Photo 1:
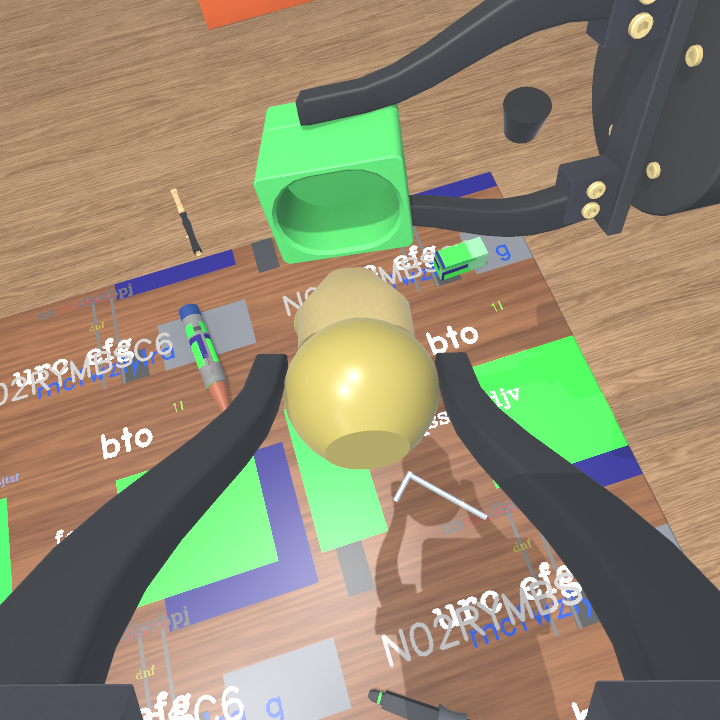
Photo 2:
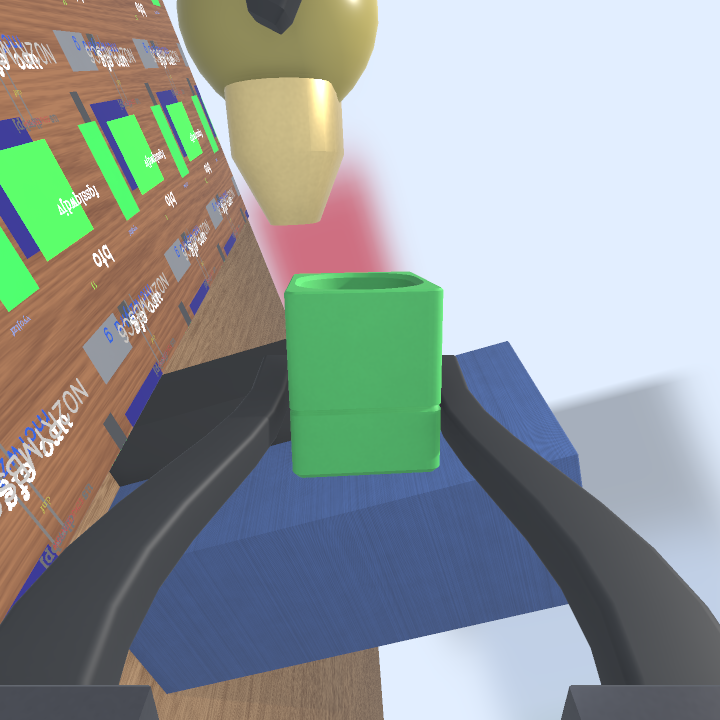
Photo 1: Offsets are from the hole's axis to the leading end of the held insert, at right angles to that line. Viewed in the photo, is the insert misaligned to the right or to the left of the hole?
Right
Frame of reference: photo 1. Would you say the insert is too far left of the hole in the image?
No
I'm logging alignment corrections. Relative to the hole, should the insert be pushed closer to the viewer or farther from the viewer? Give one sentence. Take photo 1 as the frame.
It should be pushed closer to the viewer.
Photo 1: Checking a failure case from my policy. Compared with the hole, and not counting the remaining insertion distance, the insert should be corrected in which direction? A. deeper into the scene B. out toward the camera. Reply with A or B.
B
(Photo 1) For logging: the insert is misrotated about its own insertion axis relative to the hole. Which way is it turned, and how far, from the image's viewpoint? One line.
clockwise 8 degrees
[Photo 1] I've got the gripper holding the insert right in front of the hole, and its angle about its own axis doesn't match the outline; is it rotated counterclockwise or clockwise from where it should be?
It's rotated 8° clockwise from where it should be.
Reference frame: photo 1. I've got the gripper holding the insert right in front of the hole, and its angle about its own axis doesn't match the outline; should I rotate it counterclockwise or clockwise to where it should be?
Rotate it 8° counterclockwise.
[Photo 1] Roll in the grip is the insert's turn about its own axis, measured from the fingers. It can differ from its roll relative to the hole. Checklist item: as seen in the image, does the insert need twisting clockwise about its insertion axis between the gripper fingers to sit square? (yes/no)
Yes
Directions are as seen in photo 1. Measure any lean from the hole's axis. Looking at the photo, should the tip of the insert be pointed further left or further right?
It should be pointed further right.
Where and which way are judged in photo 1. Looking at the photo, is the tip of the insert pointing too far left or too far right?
It's pointing too far left.
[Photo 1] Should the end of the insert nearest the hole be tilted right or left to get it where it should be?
right
